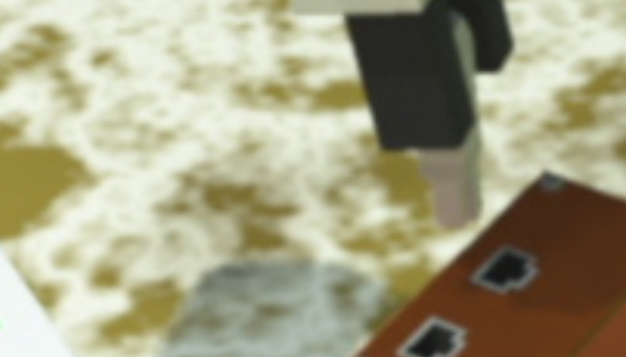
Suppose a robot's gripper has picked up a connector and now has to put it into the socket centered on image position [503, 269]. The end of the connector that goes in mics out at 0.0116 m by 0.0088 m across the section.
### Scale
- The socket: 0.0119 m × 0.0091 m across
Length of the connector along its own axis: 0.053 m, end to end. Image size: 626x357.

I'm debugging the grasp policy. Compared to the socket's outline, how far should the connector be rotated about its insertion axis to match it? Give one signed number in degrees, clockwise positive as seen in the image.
16.3°
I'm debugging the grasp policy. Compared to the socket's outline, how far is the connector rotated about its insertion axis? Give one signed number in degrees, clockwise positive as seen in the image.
-16.3°
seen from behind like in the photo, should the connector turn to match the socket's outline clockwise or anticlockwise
clockwise
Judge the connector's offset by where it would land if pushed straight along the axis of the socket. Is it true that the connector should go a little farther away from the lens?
No
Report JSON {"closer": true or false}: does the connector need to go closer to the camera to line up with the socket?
{"closer": true}
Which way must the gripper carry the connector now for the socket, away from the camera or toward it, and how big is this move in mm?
Toward the camera, 7.6 mm.
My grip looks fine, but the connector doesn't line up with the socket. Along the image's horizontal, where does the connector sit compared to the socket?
To the left of it.
